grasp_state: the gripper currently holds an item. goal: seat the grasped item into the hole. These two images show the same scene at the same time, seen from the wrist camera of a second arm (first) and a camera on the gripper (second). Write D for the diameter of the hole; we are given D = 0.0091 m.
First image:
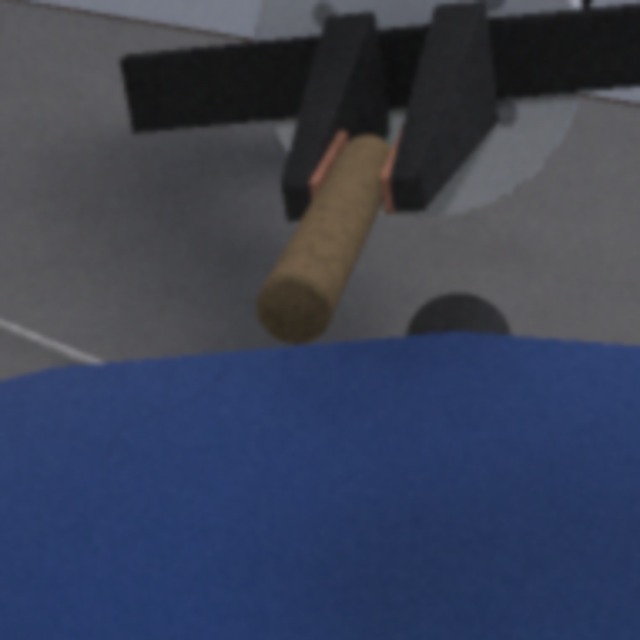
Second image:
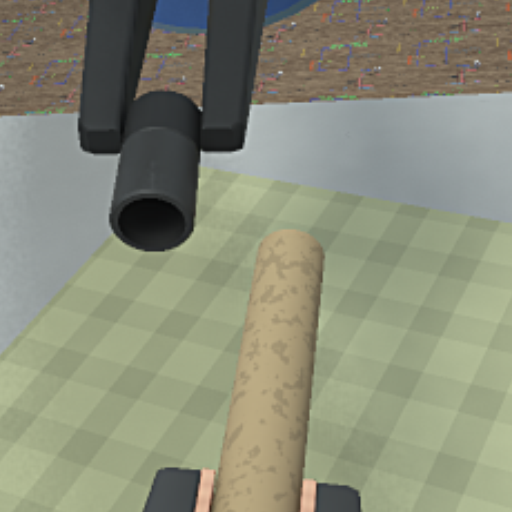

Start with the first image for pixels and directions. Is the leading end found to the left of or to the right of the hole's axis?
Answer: Left
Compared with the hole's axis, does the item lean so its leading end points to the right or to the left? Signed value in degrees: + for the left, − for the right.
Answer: +4.6
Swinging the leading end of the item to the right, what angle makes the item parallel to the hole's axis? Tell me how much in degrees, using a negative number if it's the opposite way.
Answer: +4.6
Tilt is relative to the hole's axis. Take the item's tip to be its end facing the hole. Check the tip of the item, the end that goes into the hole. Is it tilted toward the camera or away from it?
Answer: Away from it
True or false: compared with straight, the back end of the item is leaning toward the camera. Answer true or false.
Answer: true
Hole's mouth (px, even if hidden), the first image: (458, 342)
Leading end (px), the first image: (292, 311)
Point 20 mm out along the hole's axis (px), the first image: (458, 283)
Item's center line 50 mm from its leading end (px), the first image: (363, 172)
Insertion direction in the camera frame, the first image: [-0.03, 0.21, -0.98]
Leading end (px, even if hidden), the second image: (291, 253)
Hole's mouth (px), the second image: (151, 223)
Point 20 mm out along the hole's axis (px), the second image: (137, 333)
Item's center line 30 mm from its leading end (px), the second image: (267, 426)
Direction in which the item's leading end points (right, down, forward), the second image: [0.03, -0.55, 0.84]
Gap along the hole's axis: 7.5 mm
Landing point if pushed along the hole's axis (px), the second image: (290, 215)
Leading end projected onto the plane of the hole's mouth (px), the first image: (284, 334)
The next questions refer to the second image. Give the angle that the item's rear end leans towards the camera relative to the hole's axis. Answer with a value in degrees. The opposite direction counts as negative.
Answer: +4.4
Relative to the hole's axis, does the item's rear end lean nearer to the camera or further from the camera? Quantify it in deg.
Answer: Nearer, 4.4 degrees
